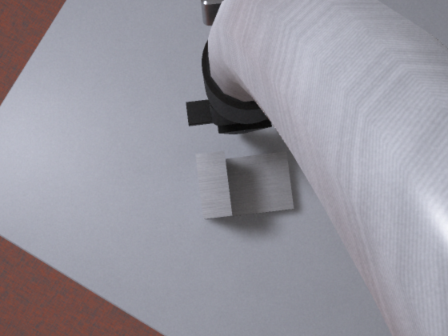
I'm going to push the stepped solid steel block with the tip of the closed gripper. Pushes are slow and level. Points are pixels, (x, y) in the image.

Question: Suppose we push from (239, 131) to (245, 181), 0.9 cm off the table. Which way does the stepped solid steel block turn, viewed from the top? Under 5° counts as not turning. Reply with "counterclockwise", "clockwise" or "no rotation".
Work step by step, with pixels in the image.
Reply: In the image, it goes mostly down.
The center of mass is at (230, 186).
The push's line passes right of the center of mass.
Pushing down, right of the center of mass, turns it clockwise.
Answer: clockwise
